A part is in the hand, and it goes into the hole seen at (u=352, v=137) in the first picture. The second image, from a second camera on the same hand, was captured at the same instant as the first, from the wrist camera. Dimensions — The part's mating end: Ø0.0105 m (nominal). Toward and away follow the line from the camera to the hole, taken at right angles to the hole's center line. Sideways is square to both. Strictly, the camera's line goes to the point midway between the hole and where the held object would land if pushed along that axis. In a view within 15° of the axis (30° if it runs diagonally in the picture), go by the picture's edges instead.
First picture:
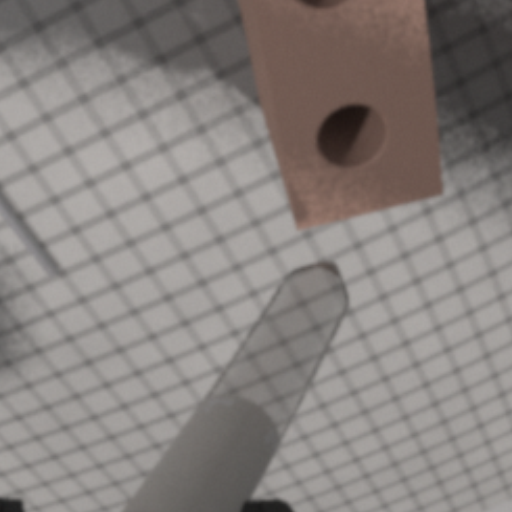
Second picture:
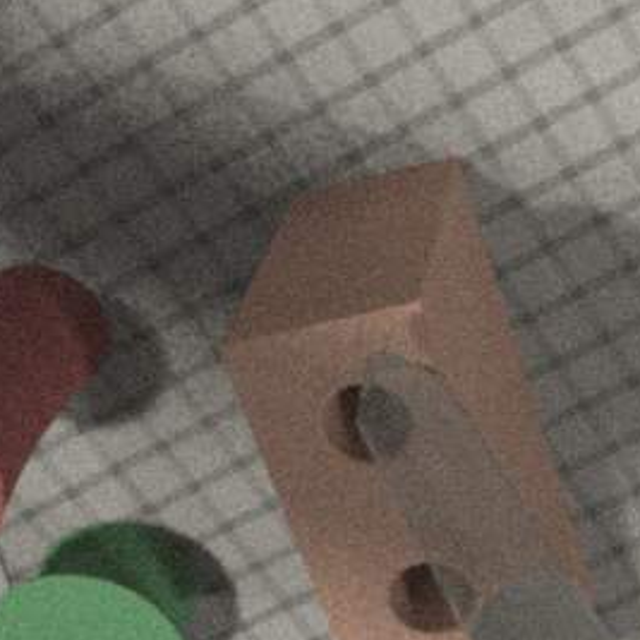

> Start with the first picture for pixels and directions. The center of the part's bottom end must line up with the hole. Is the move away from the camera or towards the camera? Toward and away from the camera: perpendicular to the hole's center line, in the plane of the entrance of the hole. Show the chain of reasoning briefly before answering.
The first picture: leading end at (330, 268), hole at (352, 137)
The second picture: leading end at (377, 359), hole at (365, 424)
Let g be the gap along the axis, d the offset away from the first picture's camera, and s the offset to the right in the first picture
s ≈ -10.7 mm
In the first picture it looks 16.8 mm out along the axis: 0.52 g + 0.85 d + 0.06 s = 16.8
In the second picture it looks -7.2 mm out along the axis: 0.56 g - 0.62 d + 0.55 s = -7.2
Solving: g = 12.1 mm, d = 13.1 mm
Answer: Towards

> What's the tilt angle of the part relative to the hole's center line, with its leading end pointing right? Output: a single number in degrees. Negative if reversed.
21

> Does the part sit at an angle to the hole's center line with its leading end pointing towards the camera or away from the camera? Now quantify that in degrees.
Away, 17 degrees

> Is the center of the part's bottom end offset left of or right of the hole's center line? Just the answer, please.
Left
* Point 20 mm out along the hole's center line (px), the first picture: (384, 204)
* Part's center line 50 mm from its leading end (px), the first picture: (208, 474)
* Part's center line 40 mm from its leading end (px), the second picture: (518, 604)
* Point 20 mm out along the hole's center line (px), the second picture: (337, 525)
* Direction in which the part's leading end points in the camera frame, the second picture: [-0.44, -0.39, 0.80]
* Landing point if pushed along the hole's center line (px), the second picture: (392, 307)
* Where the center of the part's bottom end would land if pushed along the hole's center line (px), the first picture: (316, 225)

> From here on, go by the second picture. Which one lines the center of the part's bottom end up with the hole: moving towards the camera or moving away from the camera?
Away

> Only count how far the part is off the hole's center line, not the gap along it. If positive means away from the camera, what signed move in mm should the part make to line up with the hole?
+17.0 mm
